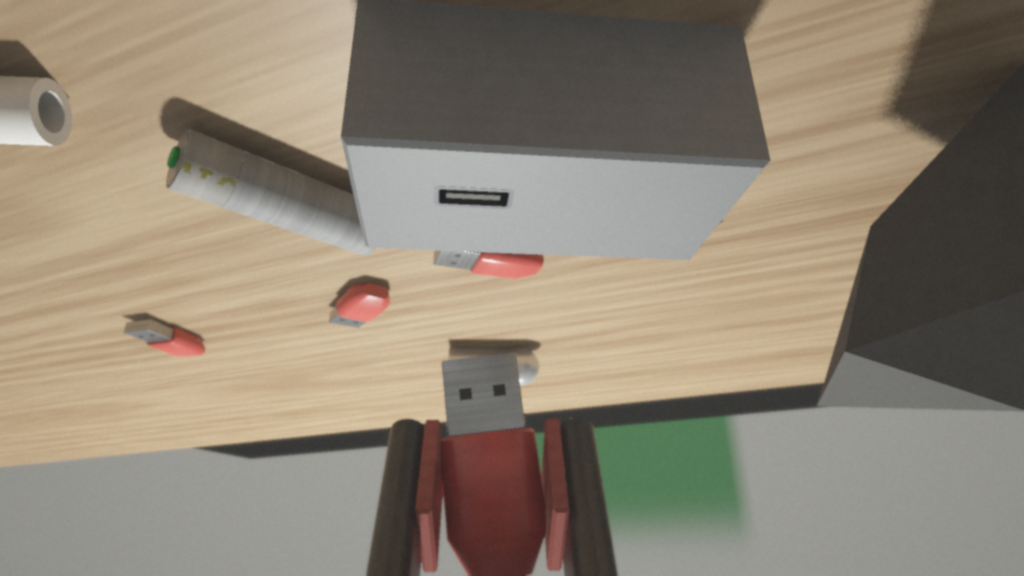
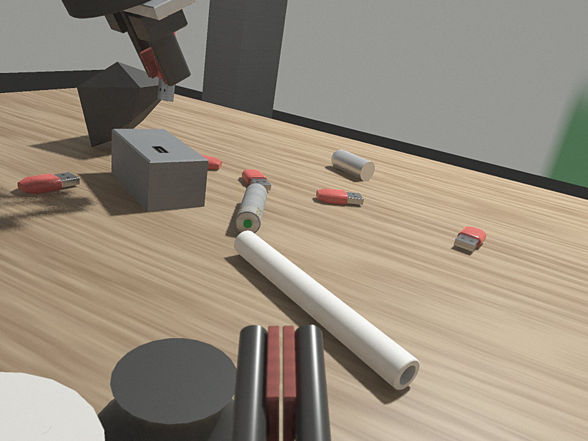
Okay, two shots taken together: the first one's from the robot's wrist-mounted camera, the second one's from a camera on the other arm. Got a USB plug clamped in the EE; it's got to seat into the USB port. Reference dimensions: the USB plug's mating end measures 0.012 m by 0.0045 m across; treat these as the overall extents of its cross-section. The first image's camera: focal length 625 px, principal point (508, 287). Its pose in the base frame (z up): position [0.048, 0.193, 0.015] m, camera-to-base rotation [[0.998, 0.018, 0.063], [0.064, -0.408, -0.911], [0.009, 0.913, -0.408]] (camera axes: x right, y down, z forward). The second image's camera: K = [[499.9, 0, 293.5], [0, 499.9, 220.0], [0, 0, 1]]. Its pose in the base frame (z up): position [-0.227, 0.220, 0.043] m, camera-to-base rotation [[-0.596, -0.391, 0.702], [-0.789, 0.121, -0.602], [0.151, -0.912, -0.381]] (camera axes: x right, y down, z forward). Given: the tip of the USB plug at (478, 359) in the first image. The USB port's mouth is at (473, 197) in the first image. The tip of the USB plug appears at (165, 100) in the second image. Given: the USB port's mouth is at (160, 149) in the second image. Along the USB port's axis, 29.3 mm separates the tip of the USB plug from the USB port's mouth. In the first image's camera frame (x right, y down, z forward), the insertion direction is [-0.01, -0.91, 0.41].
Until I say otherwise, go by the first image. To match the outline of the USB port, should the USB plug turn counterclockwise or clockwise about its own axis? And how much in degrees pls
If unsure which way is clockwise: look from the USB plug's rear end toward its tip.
Clockwise, 5 degrees
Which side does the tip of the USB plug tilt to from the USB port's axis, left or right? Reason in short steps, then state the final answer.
Tip at (478, 359)
30 mm back along its center line: (500, 559)
If it were straight, that would be at (476, 561)
The difference has a component of 23.8 px right
At about 6.92 px/mm, that's 23.8 / 6.92 = 3.4 mm
Its rear end leans asin(3.4 / 30) = 7° that way, so its tip points left
Answer: Left
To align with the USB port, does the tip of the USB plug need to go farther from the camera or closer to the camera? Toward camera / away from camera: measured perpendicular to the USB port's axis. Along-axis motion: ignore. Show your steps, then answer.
The first image: tip at (478, 359), USB port at (473, 197)
The second image: tip at (165, 100), USB port at (160, 149)
Let g be the gap along the axis, d the offset away from the first image's camera, and s the offset to the right in the first image
s ≈ 1.3 mm
In the first image it looks 25.9 mm out along the axis: 0.85 g + 0.53 d = 25.9
In the second image it looks 1.4 mm across the axis (right is positive): 0.91 d - 0.42 s = 1.4
Solving: g = 29.1 mm, d = 2.1 mm
Answer: Closer
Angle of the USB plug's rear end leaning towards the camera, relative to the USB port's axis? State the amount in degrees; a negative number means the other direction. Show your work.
If it were straight, the USB plug would be seen about 72° from end-on
It's seen about 78° from end-on
Its rear end leans 78 - 72 = 6° farther from the camera, so its tip points closer to the camera
Answer: -6
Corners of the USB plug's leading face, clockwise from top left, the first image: (440, 360), (516, 352), (515, 358), (442, 366)
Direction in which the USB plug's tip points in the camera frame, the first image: [-0.12, -0.94, 0.32]
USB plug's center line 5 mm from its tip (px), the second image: (166, 91)
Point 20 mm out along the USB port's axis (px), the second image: (161, 116)
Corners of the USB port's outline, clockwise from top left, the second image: (152, 146), (160, 146), (168, 152), (160, 152)
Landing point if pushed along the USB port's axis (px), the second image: (162, 148)
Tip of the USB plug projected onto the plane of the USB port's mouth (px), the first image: (480, 204)
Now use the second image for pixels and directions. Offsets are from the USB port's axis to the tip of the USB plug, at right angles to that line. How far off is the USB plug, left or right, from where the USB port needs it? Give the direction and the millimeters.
1.4 mm right
